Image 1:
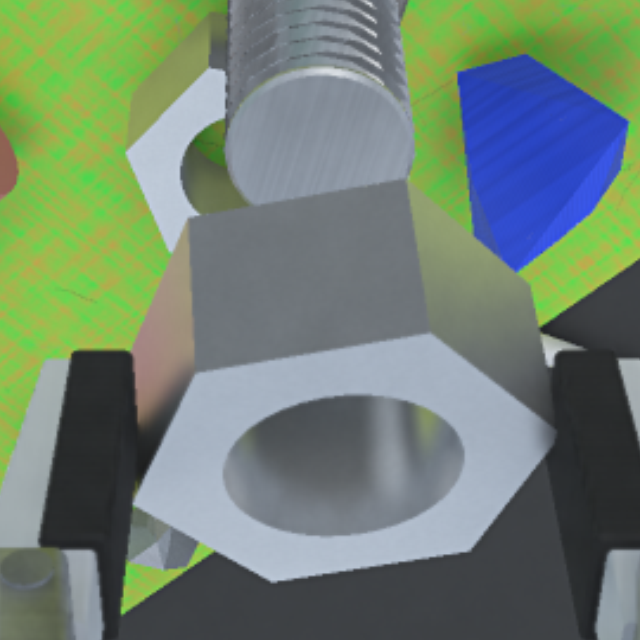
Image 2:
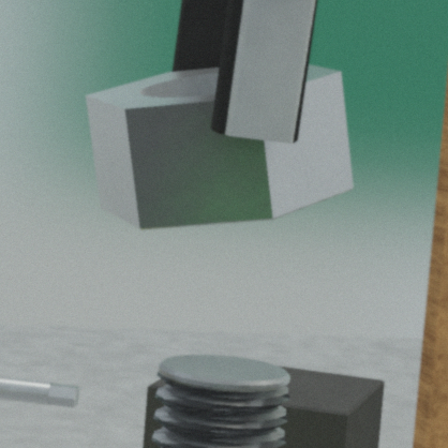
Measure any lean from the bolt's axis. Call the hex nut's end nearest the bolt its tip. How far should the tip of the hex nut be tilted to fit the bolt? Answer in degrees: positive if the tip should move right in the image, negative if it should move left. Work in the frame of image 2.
-11°

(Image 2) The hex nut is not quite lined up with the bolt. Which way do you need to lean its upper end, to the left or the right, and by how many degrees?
To the right, 11°

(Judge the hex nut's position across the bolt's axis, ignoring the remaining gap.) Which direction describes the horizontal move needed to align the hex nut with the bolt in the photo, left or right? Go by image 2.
Right

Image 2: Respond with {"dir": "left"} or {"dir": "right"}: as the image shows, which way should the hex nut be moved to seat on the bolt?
{"dir": "right"}

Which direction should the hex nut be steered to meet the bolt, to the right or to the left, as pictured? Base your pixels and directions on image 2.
It should be steered to the right.

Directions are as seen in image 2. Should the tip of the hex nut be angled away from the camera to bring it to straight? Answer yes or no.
no

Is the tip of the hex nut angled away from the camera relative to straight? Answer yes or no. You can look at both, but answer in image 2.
yes

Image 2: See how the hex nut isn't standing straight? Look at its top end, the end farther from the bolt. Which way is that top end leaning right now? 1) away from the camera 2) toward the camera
2
